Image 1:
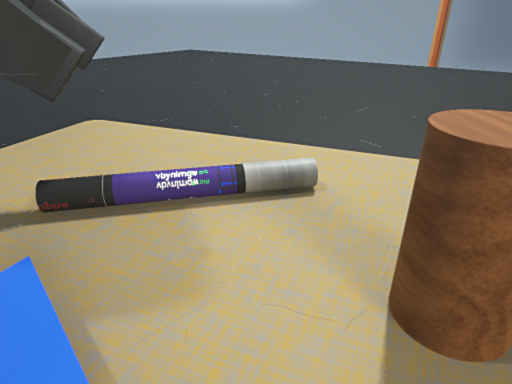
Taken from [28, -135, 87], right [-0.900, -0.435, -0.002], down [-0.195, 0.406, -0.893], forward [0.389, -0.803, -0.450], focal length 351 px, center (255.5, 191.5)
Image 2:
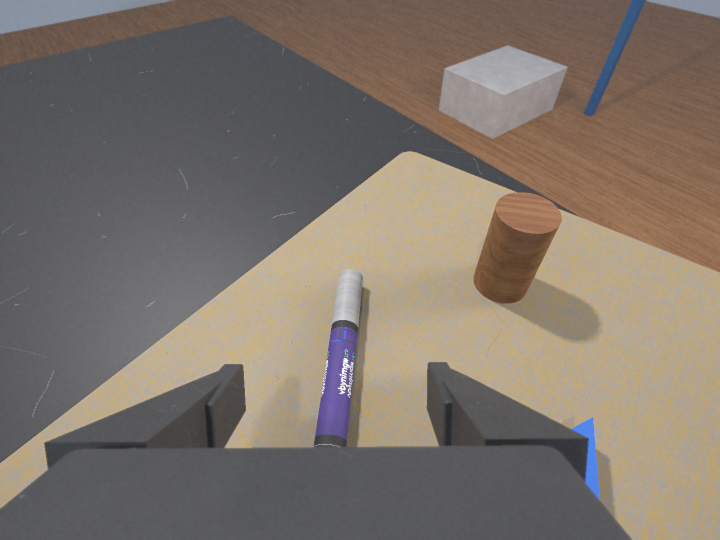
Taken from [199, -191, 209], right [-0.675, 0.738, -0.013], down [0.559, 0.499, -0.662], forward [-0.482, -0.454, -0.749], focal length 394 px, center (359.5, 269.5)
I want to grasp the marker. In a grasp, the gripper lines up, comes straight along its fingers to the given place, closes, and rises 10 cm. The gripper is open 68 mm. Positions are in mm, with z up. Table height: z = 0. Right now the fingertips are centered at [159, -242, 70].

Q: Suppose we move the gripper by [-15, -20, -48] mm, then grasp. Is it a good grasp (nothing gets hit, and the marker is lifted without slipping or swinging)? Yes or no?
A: No
